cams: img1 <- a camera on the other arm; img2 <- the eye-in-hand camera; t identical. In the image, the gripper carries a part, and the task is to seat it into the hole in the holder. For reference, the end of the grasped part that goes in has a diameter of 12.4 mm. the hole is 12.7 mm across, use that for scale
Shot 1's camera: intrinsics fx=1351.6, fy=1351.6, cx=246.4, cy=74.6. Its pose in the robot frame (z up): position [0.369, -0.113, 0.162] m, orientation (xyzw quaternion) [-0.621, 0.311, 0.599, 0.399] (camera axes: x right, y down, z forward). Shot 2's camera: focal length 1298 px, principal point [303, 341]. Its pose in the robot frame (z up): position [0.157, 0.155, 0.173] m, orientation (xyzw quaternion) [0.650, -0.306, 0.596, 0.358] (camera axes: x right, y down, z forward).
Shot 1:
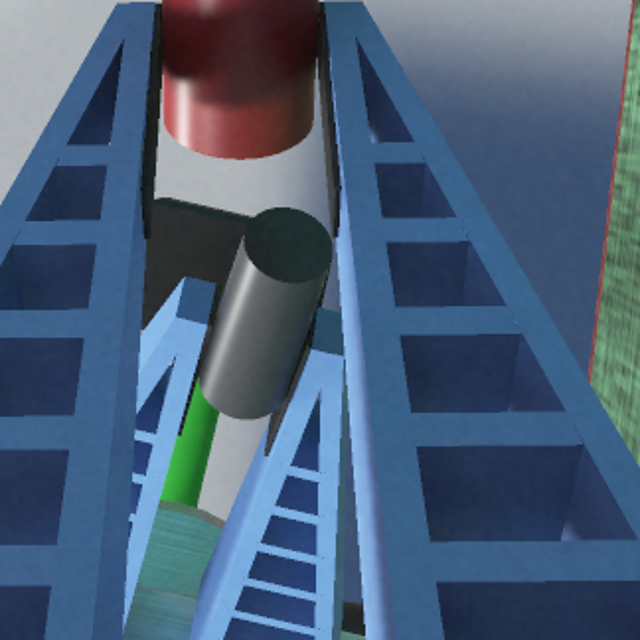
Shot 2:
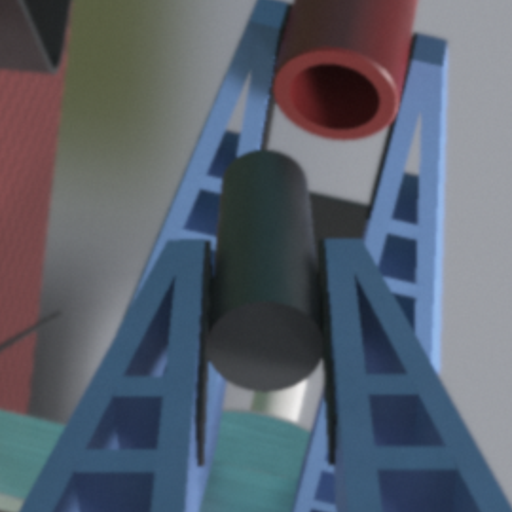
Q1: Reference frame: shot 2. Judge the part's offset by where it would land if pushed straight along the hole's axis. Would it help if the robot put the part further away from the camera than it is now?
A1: No
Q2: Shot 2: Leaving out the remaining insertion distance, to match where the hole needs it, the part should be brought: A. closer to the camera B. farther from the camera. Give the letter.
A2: A
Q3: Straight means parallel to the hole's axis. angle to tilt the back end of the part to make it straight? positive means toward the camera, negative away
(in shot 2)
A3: -19°
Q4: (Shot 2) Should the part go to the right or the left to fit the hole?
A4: It should go to the right.
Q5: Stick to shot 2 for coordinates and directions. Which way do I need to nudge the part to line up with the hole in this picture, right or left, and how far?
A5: Right, 6.4 mm
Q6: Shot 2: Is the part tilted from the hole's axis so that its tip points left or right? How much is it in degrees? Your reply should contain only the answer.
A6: left, 8°
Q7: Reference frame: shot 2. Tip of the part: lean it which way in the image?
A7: Right
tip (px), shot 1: [288, 244]
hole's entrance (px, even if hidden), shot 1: [238, 120]
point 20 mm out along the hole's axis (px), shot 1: [236, 255]
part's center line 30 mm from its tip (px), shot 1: [247, 365]
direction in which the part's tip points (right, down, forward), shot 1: [0.17, -0.66, -0.73]
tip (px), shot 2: [264, 187]
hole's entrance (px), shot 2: [334, 97]
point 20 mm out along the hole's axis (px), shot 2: [310, 207]
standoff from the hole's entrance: 17.1 mm
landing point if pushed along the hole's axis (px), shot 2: [287, 94]
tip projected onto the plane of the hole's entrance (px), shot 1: [293, 127]
